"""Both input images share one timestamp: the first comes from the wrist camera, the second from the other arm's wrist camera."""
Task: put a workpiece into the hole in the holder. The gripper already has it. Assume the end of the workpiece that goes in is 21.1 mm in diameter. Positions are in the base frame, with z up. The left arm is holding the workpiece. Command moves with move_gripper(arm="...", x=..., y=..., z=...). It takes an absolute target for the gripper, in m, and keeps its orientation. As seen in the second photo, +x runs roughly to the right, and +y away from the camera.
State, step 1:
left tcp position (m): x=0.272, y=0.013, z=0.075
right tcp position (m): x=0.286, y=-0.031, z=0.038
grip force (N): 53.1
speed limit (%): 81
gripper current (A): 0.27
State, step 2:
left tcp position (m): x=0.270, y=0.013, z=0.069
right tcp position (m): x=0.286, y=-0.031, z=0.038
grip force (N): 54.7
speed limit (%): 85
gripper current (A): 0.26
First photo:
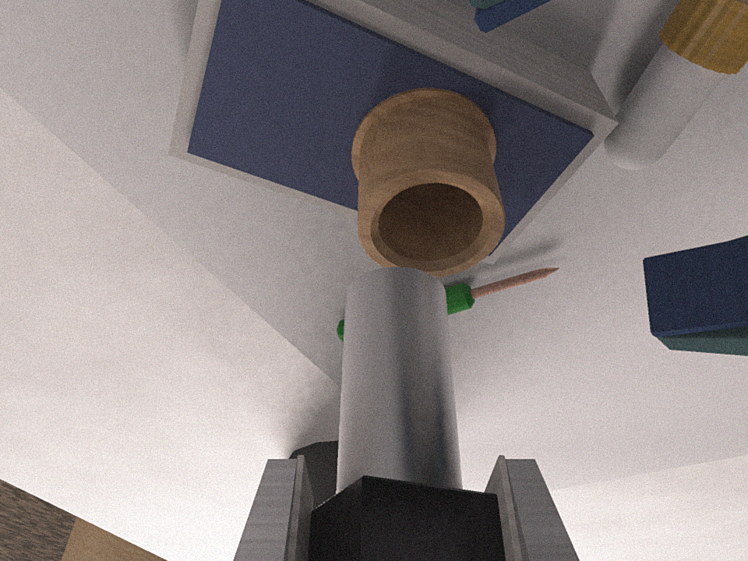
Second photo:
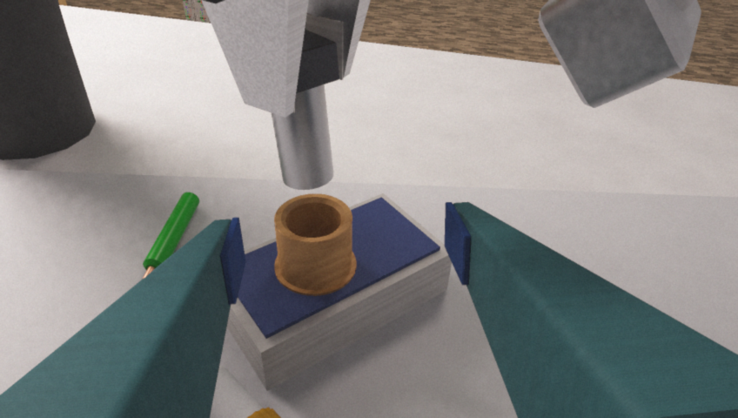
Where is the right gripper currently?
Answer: x=0.286, y=-0.031, z=0.038

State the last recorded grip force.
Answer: 54.7 N
